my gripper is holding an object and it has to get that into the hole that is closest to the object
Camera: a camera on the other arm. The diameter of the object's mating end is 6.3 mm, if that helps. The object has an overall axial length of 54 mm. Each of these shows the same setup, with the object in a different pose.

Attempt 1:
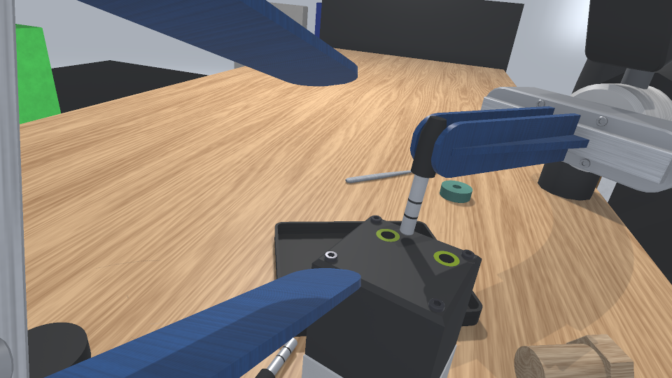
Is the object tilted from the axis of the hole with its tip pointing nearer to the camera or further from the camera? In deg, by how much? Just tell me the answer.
3 deg nearer

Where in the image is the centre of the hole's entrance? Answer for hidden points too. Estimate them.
(387, 235)

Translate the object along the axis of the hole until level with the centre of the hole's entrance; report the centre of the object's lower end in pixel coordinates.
(405, 237)

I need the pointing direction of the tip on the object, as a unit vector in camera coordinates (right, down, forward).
[-0.17, 0.90, 0.39]

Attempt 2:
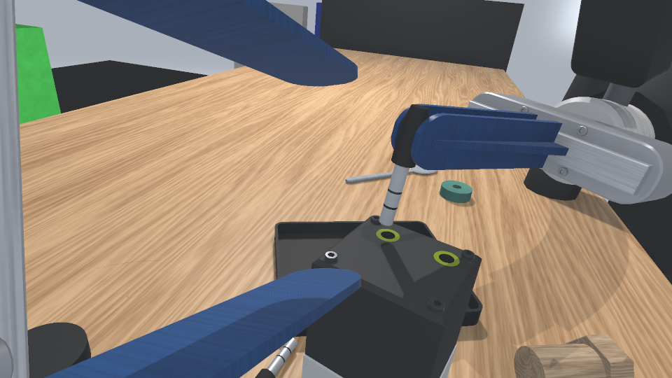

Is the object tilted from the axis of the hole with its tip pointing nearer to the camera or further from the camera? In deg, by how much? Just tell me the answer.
3 deg nearer

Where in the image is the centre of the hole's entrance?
(387, 235)

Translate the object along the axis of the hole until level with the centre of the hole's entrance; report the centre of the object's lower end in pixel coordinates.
(383, 235)

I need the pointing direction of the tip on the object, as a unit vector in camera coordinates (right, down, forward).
[-0.20, 0.90, 0.40]

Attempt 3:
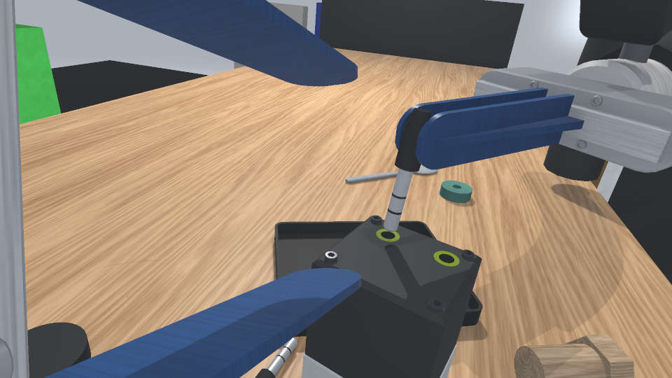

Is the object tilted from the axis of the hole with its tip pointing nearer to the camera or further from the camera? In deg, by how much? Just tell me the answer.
5 deg nearer

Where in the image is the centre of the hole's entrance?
(387, 235)

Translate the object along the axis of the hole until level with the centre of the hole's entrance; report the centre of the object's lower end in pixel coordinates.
(388, 239)

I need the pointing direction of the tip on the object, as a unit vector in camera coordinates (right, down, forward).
[-0.19, 0.91, 0.37]

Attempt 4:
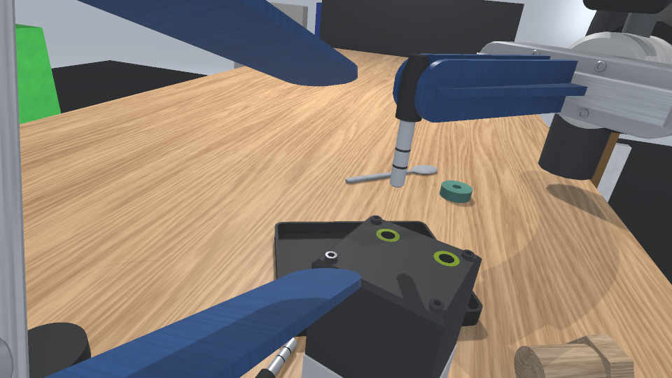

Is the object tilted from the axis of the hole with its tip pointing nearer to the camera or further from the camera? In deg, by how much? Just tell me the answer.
0 deg

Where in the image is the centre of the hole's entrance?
(387, 235)

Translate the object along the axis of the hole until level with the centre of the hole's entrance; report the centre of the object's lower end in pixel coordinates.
(387, 235)

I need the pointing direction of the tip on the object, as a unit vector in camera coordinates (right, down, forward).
[-0.09, 0.90, 0.43]
